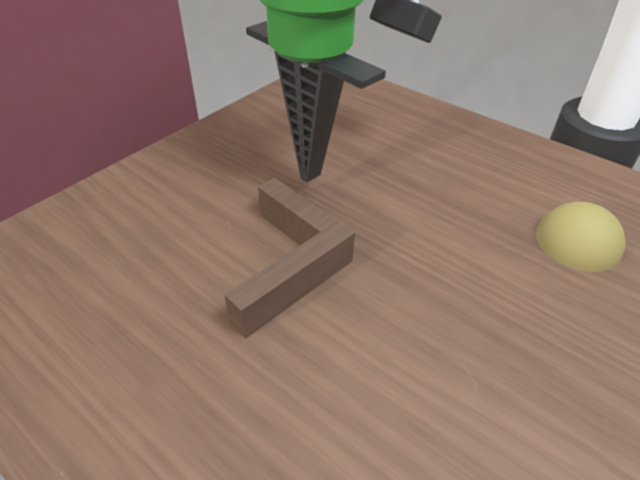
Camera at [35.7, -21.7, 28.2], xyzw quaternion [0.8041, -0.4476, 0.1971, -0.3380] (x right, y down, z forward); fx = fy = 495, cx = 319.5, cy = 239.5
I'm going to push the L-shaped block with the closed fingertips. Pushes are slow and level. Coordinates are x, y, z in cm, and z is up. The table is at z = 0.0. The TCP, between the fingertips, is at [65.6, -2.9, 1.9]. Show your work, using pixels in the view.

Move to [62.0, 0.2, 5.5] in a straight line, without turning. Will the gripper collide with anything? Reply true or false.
Path of the gripper's tip: [310, 176] to [253, 150]
Height above the table: 1.9 cm to 5.5 cm
Nothing is in the way.
Answer: false
